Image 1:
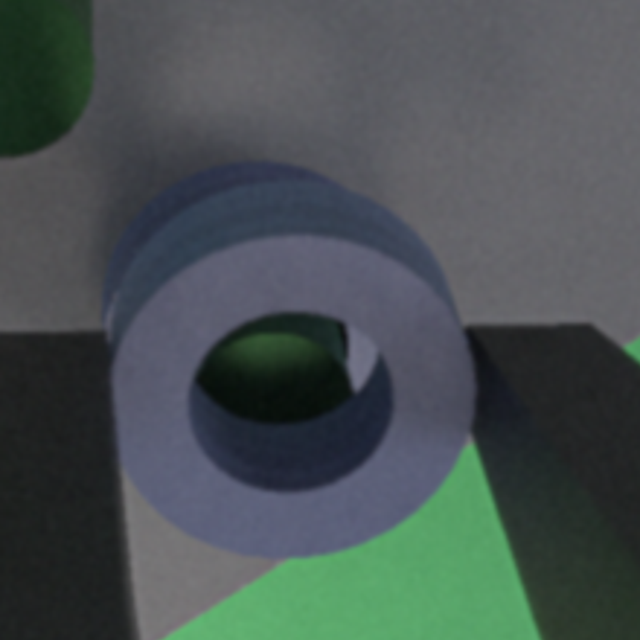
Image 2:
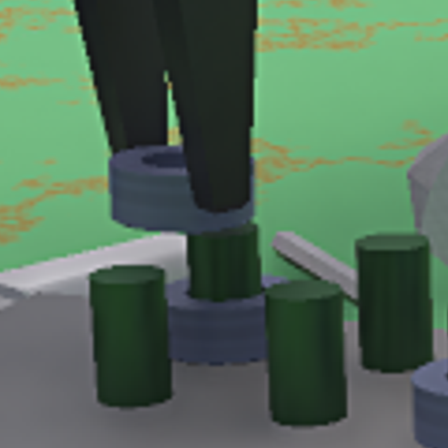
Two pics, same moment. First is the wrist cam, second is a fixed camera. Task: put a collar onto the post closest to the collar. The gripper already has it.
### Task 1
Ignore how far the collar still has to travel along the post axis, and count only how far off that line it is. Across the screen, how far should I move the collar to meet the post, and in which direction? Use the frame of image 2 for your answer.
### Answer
5 mm to the right
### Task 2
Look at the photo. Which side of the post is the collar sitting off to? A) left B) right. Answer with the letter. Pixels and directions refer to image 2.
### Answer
A
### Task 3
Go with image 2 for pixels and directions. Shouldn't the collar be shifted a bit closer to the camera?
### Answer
No
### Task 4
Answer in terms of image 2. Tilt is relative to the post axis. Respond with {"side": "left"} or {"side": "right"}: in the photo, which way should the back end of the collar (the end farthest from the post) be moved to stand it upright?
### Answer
{"side": "left"}
